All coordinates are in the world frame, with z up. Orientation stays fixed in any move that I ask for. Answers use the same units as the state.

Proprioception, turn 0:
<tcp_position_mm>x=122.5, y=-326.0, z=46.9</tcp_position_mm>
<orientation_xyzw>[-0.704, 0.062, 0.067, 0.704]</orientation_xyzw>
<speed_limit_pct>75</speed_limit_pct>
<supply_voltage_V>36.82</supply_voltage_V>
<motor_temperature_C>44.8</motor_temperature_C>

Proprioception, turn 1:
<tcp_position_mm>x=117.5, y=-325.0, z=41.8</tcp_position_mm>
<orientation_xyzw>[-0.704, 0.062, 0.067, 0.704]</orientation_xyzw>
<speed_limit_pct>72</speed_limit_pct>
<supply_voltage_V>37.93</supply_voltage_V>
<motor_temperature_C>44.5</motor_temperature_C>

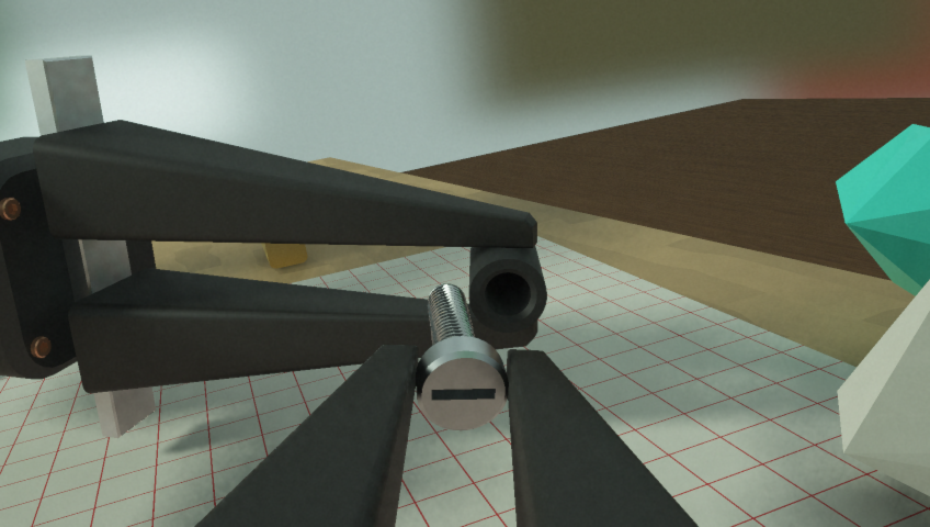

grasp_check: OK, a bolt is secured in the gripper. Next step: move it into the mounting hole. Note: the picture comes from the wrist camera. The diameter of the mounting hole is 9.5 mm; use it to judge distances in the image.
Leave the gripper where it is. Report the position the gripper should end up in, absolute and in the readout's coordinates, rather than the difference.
x=117.5, y=-325.0, z=41.8
